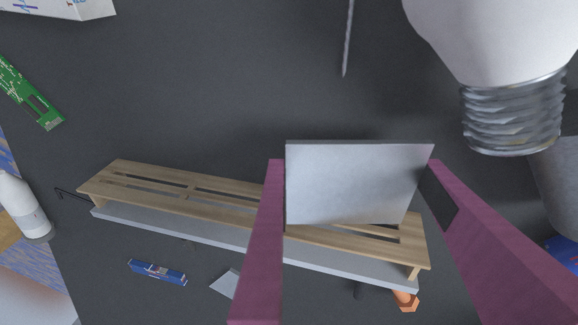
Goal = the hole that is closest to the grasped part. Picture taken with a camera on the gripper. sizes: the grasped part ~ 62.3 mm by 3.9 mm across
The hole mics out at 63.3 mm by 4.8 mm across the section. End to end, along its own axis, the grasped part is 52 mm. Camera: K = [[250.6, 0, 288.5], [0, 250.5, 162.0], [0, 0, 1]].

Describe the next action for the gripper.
Turn the grasped part 15 degrees clockwise, as seen from its back end. Then guide it straight in.

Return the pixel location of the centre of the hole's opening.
(341, 228)

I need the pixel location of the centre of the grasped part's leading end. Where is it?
(343, 221)

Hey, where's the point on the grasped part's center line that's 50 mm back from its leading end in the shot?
(358, 146)

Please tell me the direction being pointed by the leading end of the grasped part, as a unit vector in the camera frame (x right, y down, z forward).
[0.00, 0.79, 0.62]

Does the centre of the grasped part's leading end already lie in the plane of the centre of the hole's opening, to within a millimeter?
No

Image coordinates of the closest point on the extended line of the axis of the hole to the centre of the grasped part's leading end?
(342, 221)

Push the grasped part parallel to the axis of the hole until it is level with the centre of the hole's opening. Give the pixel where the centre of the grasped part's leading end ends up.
(341, 228)
